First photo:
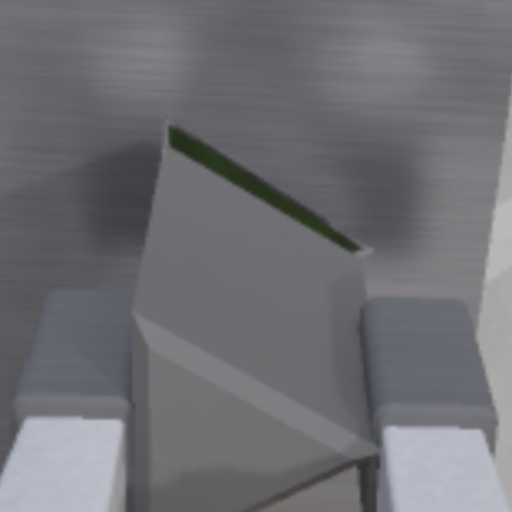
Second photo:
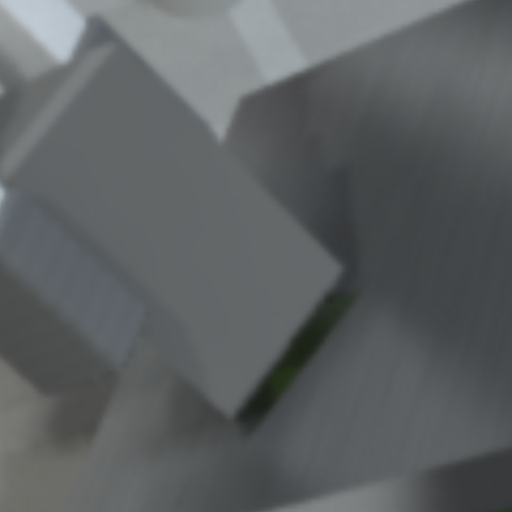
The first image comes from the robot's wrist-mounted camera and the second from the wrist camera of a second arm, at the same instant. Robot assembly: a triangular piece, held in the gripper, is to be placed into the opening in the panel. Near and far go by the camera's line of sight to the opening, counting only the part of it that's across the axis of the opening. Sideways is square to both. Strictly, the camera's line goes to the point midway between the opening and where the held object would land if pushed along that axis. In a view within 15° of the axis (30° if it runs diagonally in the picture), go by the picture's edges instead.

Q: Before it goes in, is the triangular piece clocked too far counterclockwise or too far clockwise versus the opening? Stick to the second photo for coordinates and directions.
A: counterclockwise

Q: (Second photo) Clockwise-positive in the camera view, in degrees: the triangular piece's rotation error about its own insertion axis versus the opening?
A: -2°

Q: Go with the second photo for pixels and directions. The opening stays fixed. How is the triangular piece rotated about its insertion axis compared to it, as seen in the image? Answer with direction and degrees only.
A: counterclockwise 2 degrees
